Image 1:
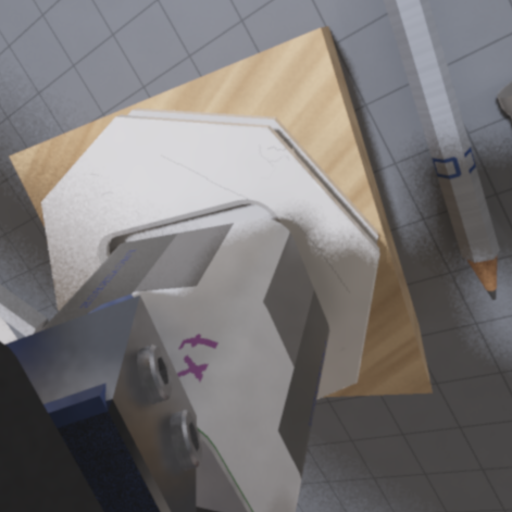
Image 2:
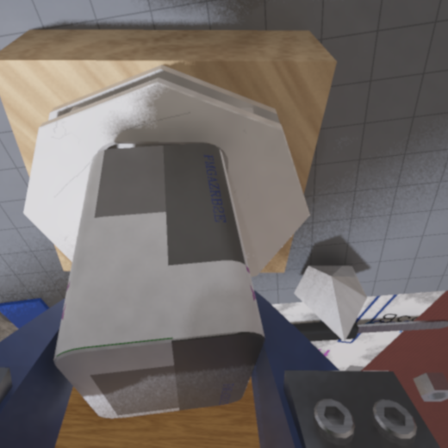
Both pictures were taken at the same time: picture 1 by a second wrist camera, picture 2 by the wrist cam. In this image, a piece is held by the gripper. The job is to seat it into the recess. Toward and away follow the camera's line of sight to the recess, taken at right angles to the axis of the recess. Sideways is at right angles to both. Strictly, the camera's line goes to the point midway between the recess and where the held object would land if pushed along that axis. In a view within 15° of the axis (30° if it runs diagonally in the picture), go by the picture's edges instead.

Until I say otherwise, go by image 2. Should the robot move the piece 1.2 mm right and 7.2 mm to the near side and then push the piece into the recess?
Not yet. That move goes the wrong way. Swing the piece's rear end 7° left and 6° to the near side, pivoting on its leading end. Move the piece 1.2 mm right and 7.2 mm to the far side. Then push it straight in.
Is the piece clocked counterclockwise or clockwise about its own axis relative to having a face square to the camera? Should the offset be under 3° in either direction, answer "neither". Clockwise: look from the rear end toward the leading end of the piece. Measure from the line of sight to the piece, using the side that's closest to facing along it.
neither
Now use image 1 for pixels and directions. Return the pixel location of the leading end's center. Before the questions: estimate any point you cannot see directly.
(214, 290)
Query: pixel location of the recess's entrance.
(198, 284)
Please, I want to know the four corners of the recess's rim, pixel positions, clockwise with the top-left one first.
(96, 243), (264, 200), (313, 331), (147, 349)
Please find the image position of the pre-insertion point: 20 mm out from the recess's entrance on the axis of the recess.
(172, 328)
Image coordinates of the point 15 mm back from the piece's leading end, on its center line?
(193, 330)
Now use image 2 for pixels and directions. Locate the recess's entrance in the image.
(165, 208)
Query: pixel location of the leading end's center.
(162, 204)
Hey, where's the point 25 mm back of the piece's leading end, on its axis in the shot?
(164, 273)
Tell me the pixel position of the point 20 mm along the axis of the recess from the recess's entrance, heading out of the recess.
(159, 254)
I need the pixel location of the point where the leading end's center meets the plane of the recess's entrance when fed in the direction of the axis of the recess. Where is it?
(163, 194)
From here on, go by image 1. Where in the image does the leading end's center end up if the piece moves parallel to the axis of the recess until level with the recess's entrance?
(220, 280)
